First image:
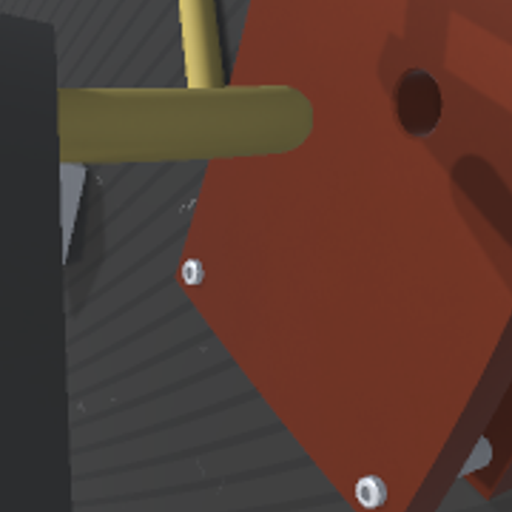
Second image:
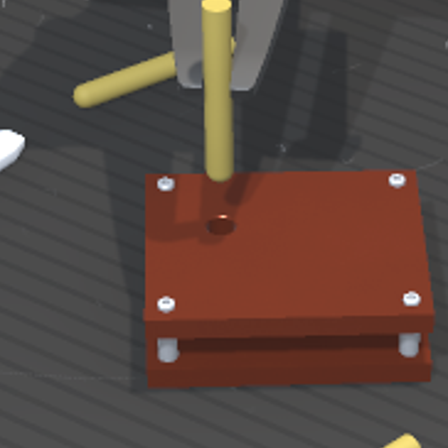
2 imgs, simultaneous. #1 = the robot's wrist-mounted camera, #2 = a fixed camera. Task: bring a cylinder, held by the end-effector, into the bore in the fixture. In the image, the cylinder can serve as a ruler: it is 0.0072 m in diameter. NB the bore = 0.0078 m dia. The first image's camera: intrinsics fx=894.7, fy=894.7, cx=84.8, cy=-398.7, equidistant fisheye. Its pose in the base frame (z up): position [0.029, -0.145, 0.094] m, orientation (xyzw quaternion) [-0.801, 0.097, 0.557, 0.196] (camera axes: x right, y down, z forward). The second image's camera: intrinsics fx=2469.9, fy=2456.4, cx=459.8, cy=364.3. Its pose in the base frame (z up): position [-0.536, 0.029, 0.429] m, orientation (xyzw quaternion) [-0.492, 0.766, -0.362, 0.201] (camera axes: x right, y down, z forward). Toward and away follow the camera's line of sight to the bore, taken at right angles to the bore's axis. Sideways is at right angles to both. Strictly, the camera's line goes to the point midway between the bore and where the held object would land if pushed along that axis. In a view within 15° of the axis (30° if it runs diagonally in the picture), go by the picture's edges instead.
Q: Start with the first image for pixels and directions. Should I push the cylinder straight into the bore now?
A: Yes. It's lined up and straight, so slide it straight in.
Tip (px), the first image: (306, 116)
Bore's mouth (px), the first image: (415, 104)
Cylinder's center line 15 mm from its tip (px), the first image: (176, 124)
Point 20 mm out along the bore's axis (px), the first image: (266, 119)
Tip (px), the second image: (220, 179)
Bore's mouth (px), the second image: (221, 225)
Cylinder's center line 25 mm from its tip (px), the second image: (218, 101)
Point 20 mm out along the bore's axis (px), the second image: (219, 164)
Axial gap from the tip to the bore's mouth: 15.2 mm
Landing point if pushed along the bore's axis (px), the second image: (220, 224)
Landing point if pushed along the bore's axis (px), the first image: (416, 104)
